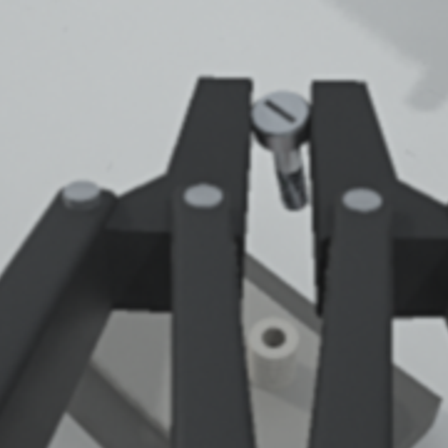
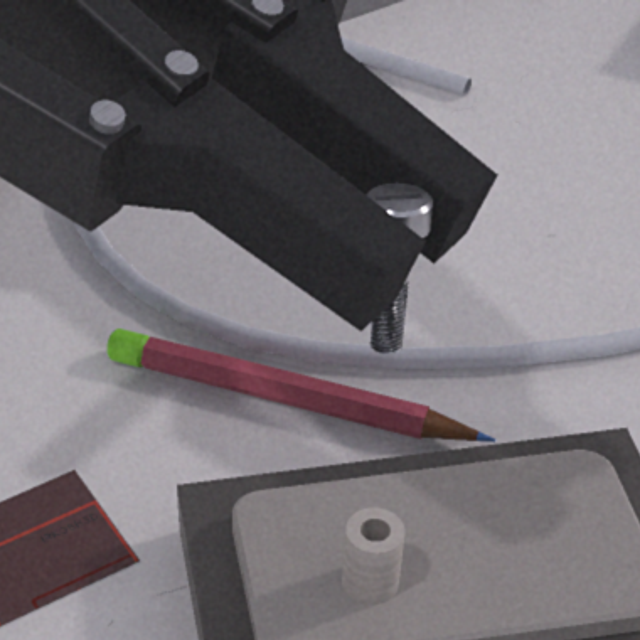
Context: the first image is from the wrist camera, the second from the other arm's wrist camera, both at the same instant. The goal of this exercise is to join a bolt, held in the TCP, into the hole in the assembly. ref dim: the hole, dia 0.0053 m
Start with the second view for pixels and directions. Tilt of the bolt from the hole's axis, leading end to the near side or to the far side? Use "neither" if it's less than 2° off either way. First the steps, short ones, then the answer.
If it were straight, the bolt would be seen about 48° from end-on
It's seen about 57° from end-on
Its back end leans 57 - 48 = 9° to the far side, so its leading end points to the near side
Answer: Near side
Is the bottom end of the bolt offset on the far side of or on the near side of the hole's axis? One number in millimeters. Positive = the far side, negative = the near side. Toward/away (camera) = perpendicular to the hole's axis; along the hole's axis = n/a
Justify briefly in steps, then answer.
The second view: leading end at [386, 346], hole at [375, 530]
The first view: leading end at [295, 201], hole at [273, 337]
Let g be the gap along the axis, d the offset away from the second view's camera, and s the offset to the right in the second view
s ≈ -1.1 mm
In the second view it looks 27.5 mm out along the axis: 0.65 g + 0.76 d = 27.5
In the first view it looks 24.0 mm out along the axis: 0.52 g - 0.45 d + 0.72 s = 24.0
Solving: g = 45.4 mm, d = -2.6 mm
Answer: -2.6
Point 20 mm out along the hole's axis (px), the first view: [276, 284]
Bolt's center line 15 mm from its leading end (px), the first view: [286, 148]
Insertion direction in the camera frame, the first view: [-0.01, 0.79, 0.61]
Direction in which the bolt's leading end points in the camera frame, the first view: [0.12, 0.73, 0.67]
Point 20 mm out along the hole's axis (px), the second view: [383, 451]
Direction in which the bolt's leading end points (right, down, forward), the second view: [0.01, 0.77, 0.64]
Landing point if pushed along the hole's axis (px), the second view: [367, 539]
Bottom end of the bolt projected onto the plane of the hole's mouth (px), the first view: [286, 337]
